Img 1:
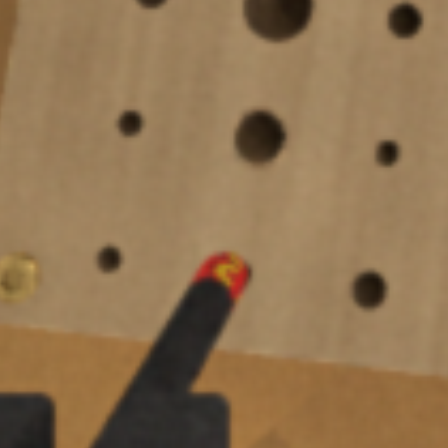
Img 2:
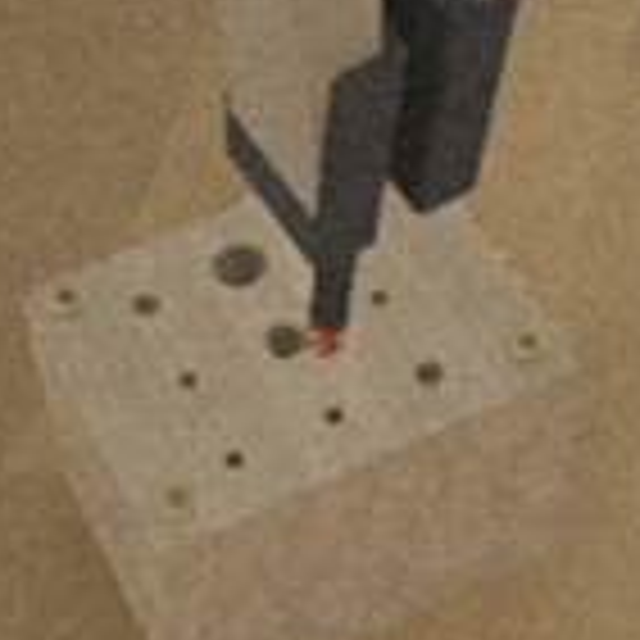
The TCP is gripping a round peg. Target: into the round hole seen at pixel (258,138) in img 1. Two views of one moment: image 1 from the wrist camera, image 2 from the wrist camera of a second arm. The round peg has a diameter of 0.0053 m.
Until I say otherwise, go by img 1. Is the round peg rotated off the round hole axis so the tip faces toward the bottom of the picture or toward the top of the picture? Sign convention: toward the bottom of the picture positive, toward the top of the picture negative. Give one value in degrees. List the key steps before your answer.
Tip at (229, 265)
20 mm back along its center line: (179, 353)
If it were straight, that would be at (182, 315)
The difference has a component of 38.4 px toward the bottom of the picture
At about 11.0 px/mm, that's 38.4 / 11.0 = 3.5 mm
Its rear end leans asin(3.5 / 20) = 10° that way, so its tip points toward the top of the picture
Answer: -10
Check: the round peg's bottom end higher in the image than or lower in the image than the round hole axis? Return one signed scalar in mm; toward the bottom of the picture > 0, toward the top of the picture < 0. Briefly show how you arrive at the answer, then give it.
Tip at (229, 265), round hole at (258, 138)
Gap along the axis ≈ 11.0 mm
Pushed straight in, it lands at (251, 242)
Its miss has a component of 104.1 px toward the bottom of the picture
Scale that way ≈ 8.97 px/mm
Offset = 104.1 / 8.97 = 11.6 mm
Answer: 11.6
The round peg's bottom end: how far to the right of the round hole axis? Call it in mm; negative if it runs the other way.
-0.4
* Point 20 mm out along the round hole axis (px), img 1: (218, 169)
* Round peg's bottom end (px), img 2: (324, 348)
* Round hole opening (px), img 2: (285, 338)
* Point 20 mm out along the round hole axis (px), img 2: (277, 251)
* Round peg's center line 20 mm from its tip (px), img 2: (333, 276)
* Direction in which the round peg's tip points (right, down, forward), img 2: [-0.01, 0.50, 0.87]
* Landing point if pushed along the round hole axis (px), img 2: (327, 394)
